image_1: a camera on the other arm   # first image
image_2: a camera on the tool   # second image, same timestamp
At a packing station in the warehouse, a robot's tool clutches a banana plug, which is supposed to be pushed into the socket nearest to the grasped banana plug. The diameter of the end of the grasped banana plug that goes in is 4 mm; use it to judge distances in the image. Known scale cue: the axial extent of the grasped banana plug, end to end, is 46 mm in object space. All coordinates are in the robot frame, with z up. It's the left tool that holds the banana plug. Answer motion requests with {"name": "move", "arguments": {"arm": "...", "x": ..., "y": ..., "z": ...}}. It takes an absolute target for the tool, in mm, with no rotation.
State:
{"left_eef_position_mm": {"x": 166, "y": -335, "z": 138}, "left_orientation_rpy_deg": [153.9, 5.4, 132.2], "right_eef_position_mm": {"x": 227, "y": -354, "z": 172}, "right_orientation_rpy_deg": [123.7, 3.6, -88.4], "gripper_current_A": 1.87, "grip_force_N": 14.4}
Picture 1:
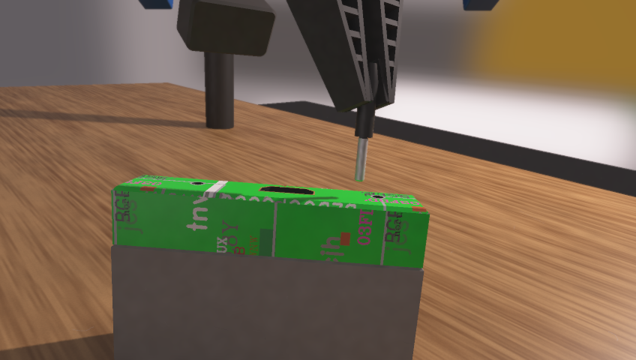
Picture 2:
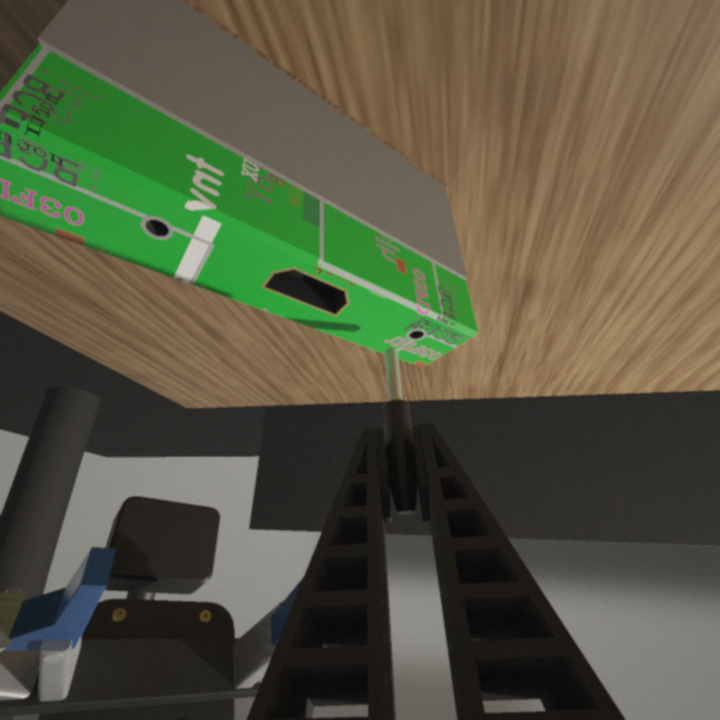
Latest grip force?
14.4 N
